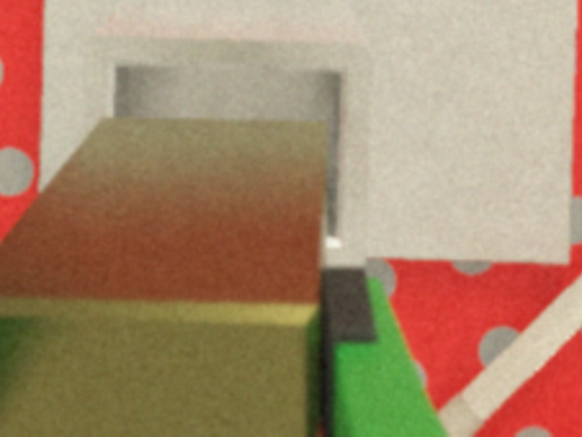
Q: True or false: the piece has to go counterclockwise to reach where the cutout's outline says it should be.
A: False.
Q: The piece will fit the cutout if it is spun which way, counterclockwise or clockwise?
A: clockwise
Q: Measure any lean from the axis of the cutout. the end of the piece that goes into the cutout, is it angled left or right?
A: right
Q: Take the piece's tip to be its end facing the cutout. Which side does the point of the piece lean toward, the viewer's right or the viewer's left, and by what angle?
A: The viewer's right, 3°
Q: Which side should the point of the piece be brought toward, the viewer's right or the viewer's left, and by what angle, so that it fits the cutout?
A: The viewer's left, 3°
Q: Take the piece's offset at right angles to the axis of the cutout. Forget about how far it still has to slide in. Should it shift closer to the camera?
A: Yes
